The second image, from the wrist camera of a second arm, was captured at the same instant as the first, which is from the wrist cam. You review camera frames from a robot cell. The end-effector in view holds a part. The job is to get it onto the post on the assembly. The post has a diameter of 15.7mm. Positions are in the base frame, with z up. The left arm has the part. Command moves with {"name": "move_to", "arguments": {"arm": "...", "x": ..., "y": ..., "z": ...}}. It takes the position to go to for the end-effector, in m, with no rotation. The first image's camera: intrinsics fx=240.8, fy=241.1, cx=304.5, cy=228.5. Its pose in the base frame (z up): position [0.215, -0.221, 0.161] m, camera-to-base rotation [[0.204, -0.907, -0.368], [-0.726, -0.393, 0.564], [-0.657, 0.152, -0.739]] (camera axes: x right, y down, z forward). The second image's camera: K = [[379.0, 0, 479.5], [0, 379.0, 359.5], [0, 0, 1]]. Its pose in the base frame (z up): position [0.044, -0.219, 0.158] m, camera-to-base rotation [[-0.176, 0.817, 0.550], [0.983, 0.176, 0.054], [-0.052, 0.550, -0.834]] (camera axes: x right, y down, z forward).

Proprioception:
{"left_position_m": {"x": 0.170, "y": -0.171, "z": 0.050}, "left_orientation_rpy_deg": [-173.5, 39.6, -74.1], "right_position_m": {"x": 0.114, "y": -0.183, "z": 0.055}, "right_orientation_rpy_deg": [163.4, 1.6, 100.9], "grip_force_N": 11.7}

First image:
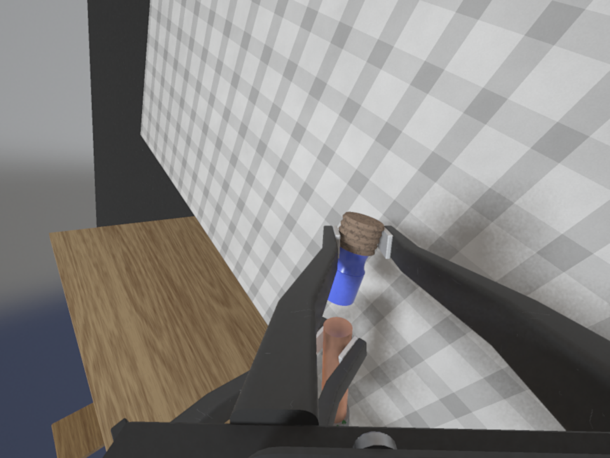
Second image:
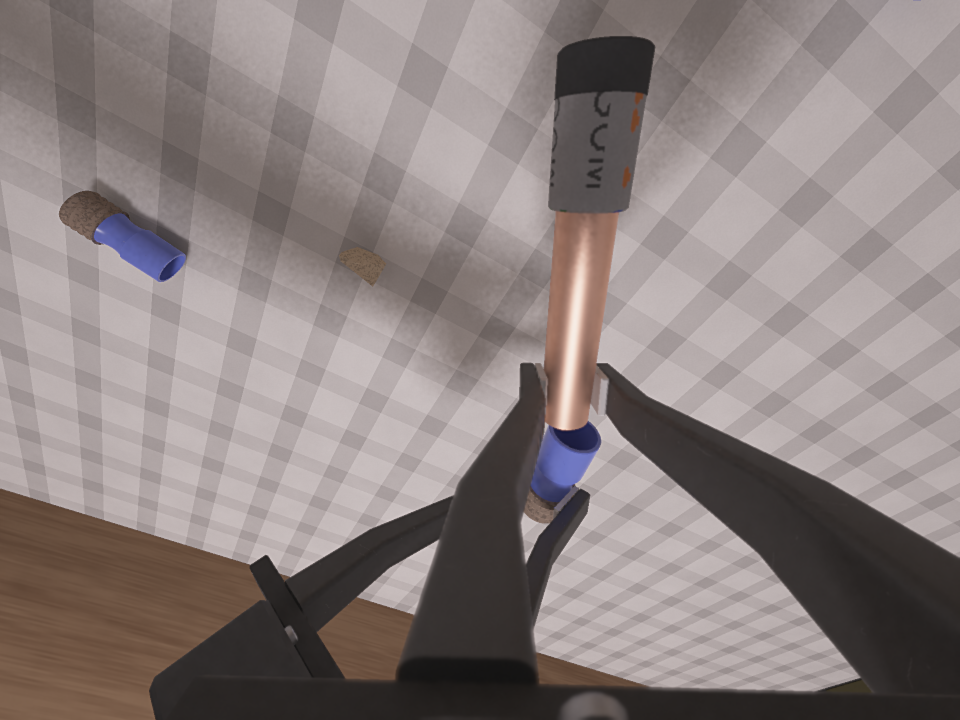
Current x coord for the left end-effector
0.170

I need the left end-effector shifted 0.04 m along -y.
{"name": "move_to", "arguments": {"arm": "left", "x": 0.170, "y": -0.211, "z": 0.050}}
